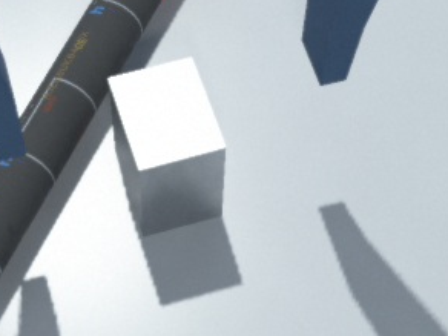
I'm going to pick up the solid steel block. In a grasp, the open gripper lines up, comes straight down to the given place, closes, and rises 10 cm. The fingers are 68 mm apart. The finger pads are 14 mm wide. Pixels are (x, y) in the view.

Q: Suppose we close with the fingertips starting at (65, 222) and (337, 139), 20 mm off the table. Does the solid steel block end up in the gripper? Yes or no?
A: Yes
